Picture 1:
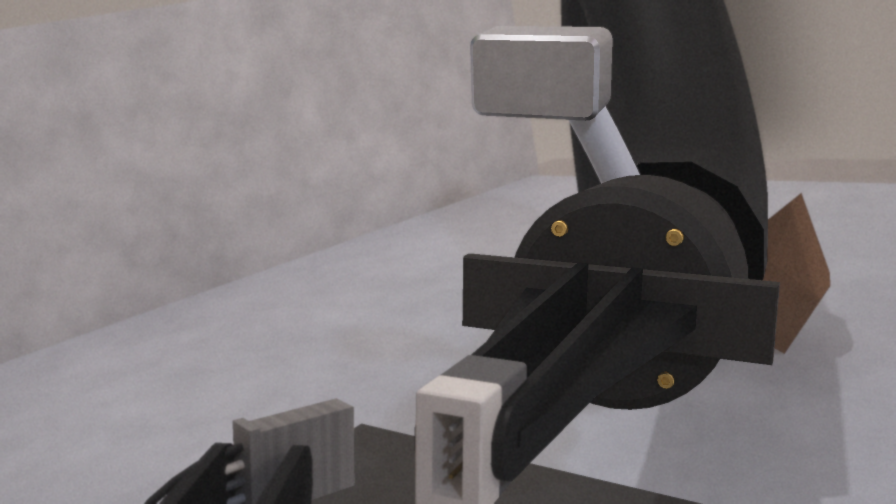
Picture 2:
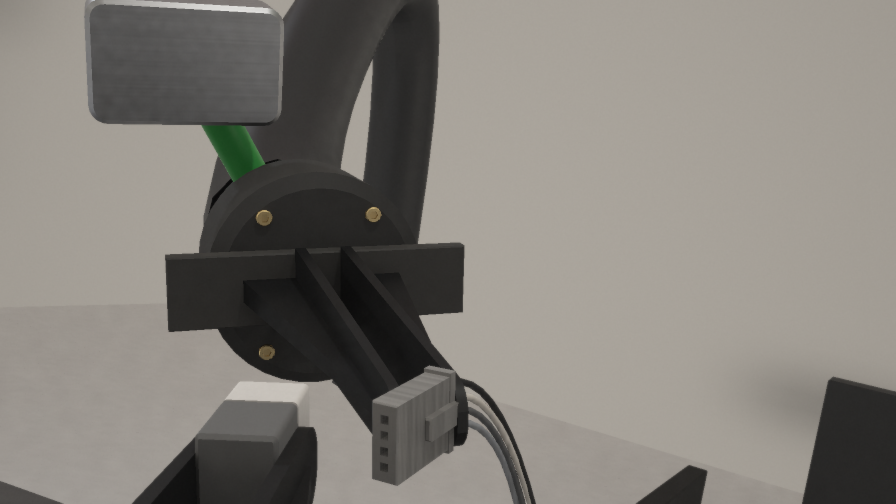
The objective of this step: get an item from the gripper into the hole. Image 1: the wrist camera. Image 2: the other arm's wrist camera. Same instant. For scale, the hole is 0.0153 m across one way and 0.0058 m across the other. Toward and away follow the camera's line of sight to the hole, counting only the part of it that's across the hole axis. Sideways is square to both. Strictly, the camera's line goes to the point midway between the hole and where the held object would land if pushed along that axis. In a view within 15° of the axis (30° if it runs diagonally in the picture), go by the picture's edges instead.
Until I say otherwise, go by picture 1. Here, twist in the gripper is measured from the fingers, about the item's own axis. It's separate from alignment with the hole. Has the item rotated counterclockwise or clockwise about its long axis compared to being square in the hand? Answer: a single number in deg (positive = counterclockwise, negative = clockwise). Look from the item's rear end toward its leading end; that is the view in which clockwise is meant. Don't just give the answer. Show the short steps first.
Across its leading end, its midline runs from [346, 401] to [347, 479]
Square in the fingers, that would run from [346, 402] to [347, 479]
So it's rolled about 0°
Answer: 0
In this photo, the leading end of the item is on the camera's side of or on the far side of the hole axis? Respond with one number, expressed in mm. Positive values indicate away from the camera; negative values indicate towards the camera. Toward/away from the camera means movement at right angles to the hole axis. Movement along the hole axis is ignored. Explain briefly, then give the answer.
Picture 1: leading end at [346, 441], hole at [447, 456]
Picture 2: leading end at [384, 443], hole at [274, 441]
Let g be the gap along the axis, d the offset away from picture 1's camera, and s the offset downward in picture 1
s ≈ -13.2 mm
In picture 1 it looks 11.8 mm out along the axis: 0.54 g + 0.84 d + 0.06 s = 11.8
In picture 2 it looks 17.1 mm across the axis (right is positive): 0.97 d - 0.25 s = 17.1
Solving: g = 1.2 mm, d = 14.2 mm
Answer: 14.2
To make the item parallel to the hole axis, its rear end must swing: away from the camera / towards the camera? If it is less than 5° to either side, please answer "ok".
Towards
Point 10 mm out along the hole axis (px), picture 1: [423, 478]
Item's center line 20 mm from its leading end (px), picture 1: [246, 471]
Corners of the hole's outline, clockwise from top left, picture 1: [432, 411], [463, 417], [462, 500], [431, 494]
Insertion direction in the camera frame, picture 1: [0.40, -0.17, 0.90]
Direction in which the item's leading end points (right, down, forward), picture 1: [0.76, -0.12, 0.63]
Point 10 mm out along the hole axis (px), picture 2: [287, 419]
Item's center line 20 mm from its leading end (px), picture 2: [439, 409]
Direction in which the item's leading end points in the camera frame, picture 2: [-0.48, 0.16, -0.86]
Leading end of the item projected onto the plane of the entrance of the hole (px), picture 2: [383, 446]
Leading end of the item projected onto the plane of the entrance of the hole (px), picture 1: [350, 438]
